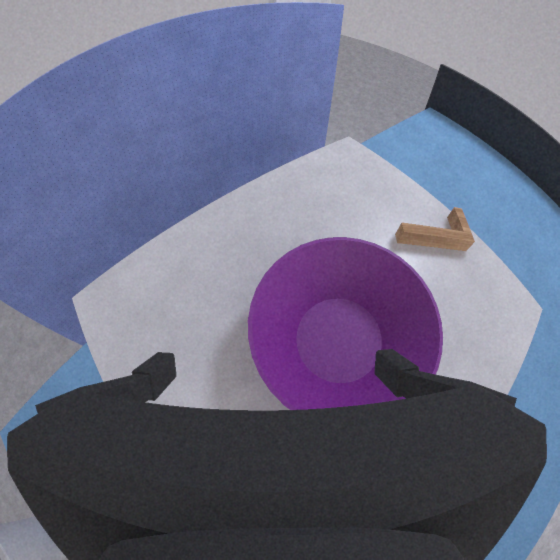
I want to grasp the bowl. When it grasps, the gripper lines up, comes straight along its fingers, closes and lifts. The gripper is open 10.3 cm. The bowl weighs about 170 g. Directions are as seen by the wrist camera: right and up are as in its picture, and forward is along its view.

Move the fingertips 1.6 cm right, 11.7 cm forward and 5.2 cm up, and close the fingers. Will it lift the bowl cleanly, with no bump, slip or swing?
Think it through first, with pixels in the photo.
Open fingertips: [238, 270] and [349, 269]
Their height above the table: 3.7 cm
Way in: clear.
The fingers overlap it by 2.1 cm from their tips.
Width at the pads: 3.7 cm
Once gripped, the pads press on it about 30° from head-on.
Weight: about 170 g
Center of mass: [345, 333]
That's more twist than the pads can resist.
Answer: No.
